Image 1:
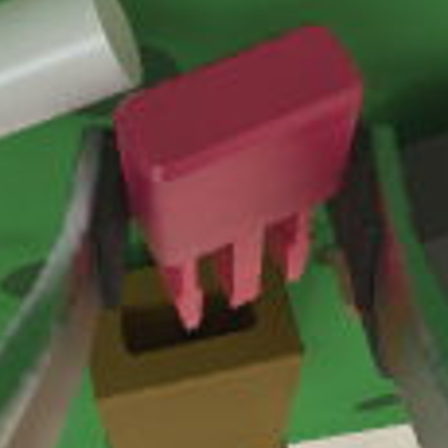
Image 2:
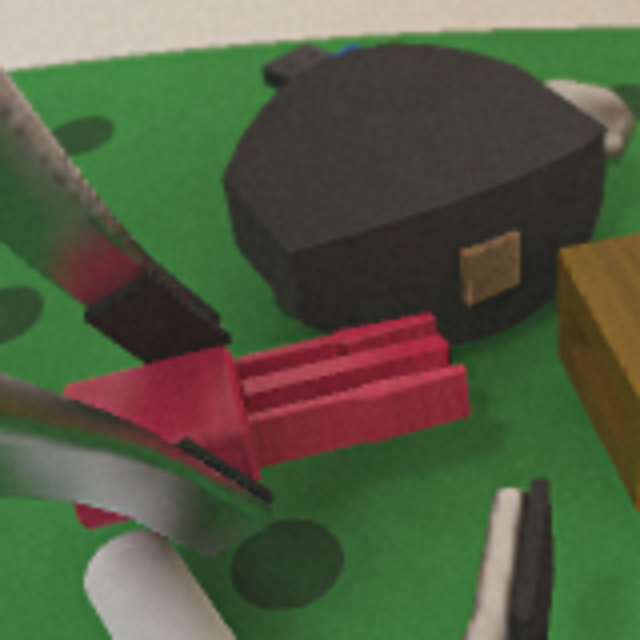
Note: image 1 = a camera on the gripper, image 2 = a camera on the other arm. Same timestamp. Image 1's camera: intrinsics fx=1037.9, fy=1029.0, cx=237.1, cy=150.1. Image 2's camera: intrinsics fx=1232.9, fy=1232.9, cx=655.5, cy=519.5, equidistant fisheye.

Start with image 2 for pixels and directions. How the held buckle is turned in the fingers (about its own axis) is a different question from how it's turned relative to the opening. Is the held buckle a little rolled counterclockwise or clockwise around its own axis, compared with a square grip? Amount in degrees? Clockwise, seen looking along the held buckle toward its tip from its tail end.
Counterclockwise, 26.4°
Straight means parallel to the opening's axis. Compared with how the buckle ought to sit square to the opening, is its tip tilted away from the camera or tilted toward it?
Away from the camera
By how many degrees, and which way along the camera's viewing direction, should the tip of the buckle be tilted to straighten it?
1.7° toward the camera
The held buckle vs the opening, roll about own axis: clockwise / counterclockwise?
Counterclockwise
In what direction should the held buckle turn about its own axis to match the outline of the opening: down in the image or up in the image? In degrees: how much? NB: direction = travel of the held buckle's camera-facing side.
Down, 12.7°
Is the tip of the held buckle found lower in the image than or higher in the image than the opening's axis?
Higher
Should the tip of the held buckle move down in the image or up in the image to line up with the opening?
Down
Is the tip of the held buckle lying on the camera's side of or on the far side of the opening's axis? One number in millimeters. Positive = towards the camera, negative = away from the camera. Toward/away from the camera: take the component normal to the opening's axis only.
-2
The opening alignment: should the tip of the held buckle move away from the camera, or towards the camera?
Towards
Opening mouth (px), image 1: (187, 317)
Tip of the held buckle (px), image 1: (233, 281)
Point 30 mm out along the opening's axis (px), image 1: (183, 232)
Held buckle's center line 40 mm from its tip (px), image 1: (238, 139)
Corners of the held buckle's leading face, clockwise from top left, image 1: (165, 286), (277, 235), (301, 277), (187, 330)
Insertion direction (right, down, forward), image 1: [-0.03, 0.49, 0.87]
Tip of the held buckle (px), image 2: (449, 363)
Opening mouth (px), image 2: (595, 378)
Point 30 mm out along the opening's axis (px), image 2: (366, 434)
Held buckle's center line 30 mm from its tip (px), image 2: (217, 418)
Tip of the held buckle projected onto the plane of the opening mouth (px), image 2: (580, 332)
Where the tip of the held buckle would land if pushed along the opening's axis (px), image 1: (231, 326)
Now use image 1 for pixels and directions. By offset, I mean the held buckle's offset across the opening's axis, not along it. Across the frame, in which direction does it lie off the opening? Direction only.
right
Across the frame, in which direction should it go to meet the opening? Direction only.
left
